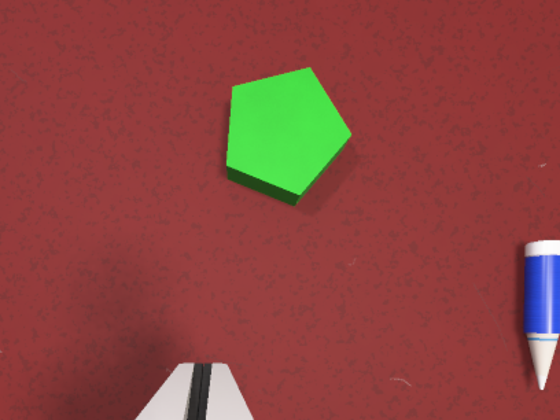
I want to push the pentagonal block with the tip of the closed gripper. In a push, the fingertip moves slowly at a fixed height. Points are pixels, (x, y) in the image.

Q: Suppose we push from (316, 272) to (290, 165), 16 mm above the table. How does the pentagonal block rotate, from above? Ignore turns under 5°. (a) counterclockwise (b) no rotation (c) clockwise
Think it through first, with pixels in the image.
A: In the image, it goes mostly up.
The center of mass is at (281, 138). Projected to the push's height, it's at (282, 134).
The push's line passes through the center of mass.
Pushing up, through the center of mass, slides it with almost no turn.
Answer: b
